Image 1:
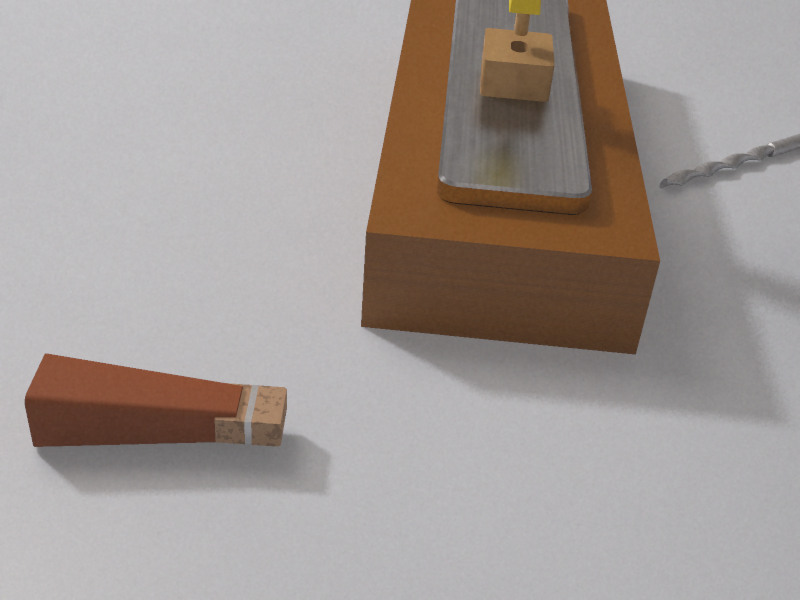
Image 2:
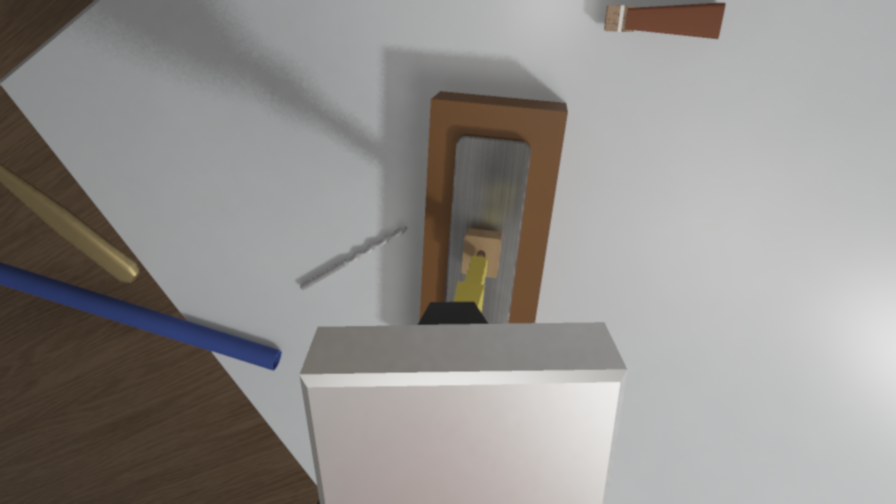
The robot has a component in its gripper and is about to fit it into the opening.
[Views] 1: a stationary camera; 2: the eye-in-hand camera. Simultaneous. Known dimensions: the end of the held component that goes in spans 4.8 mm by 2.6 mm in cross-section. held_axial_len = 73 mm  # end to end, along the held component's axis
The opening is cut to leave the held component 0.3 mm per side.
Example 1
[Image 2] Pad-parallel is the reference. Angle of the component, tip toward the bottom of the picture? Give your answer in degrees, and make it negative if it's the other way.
1

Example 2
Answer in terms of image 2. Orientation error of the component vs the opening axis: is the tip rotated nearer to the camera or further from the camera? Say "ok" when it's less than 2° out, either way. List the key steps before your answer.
If it were straight, the component would be seen about 25° from end-on
It's seen about 25° from end-on
Its back end leans 25 - 25 = 0°
=> ok

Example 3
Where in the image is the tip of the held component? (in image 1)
(520, 31)

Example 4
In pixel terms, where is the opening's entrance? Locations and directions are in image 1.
(519, 46)

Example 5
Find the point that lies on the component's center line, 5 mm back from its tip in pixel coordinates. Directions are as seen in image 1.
(524, 6)

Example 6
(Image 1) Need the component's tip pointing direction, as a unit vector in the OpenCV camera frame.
[-0.06, 0.79, 0.61]

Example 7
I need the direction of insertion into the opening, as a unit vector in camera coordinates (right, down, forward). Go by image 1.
[-0.06, 0.79, 0.61]

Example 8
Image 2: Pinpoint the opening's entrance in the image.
(480, 257)

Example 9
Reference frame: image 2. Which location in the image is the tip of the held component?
(480, 260)

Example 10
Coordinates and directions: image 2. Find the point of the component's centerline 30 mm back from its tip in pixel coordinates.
(469, 299)

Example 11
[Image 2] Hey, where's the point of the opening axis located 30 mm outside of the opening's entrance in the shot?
(470, 295)

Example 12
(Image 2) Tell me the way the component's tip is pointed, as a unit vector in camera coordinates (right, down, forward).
[0.16, -0.42, 0.89]

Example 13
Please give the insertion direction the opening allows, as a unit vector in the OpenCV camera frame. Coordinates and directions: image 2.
[0.16, -0.42, 0.89]

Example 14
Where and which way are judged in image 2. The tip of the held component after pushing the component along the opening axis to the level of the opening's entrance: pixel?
(481, 257)

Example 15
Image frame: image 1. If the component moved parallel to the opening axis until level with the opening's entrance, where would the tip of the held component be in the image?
(518, 46)
